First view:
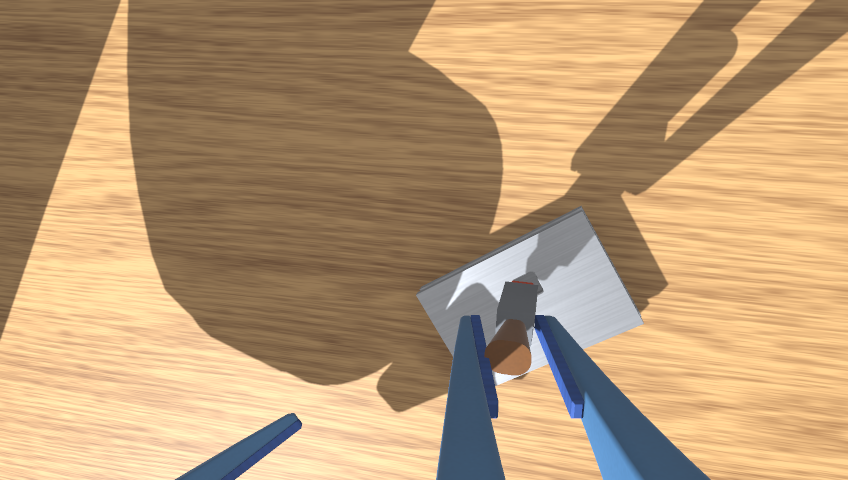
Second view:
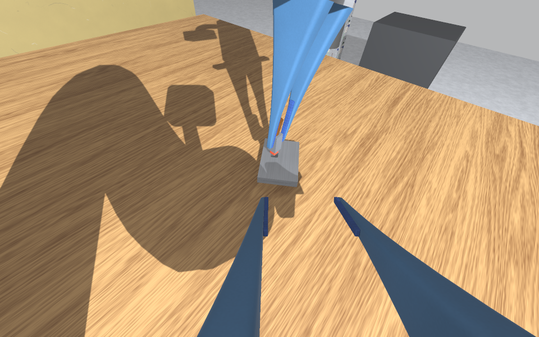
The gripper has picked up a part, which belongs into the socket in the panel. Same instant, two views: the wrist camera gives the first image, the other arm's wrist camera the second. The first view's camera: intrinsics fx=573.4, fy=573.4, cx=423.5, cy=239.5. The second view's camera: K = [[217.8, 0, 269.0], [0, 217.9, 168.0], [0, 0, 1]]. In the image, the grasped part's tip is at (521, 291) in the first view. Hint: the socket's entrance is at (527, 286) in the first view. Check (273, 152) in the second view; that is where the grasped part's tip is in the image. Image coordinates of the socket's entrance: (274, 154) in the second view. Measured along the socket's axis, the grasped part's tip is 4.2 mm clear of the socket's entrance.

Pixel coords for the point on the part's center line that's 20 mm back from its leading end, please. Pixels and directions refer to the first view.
(515, 321)
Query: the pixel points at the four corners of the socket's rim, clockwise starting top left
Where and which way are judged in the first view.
(511, 281), (532, 271), (544, 291), (523, 301)
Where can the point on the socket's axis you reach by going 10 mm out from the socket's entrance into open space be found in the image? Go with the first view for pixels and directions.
(526, 298)
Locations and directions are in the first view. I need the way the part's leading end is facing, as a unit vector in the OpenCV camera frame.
[0.24, -0.29, 0.93]
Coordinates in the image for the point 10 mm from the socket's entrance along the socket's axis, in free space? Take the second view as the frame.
(275, 147)
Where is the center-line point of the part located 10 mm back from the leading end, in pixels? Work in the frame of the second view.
(274, 145)
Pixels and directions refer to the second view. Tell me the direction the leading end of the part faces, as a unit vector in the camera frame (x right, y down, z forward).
[-0.06, 0.64, 0.77]
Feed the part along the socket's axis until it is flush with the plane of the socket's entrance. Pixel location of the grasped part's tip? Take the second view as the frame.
(273, 155)
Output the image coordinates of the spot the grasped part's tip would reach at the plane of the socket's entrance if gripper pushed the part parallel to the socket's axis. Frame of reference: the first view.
(522, 286)
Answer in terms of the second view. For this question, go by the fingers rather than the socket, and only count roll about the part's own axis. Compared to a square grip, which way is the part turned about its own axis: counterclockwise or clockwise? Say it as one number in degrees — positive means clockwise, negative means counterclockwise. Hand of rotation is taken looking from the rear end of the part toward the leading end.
+2
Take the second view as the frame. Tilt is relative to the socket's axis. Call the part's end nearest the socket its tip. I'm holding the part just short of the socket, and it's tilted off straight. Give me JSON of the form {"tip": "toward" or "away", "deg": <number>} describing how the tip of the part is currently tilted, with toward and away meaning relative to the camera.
{"tip": "away", "deg": 2}
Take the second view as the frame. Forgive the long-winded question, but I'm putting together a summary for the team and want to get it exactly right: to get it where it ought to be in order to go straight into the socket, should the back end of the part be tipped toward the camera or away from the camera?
Away
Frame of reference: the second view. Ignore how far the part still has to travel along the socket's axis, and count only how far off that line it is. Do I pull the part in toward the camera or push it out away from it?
Push it out away from the camera, 1.3 mm.
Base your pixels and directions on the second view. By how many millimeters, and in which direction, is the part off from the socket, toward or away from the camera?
1.3 mm toward the camera
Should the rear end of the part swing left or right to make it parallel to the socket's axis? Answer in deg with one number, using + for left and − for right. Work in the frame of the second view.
+1
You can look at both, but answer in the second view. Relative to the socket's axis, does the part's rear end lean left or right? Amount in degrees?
1° right
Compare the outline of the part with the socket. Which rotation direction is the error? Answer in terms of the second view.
Clockwise
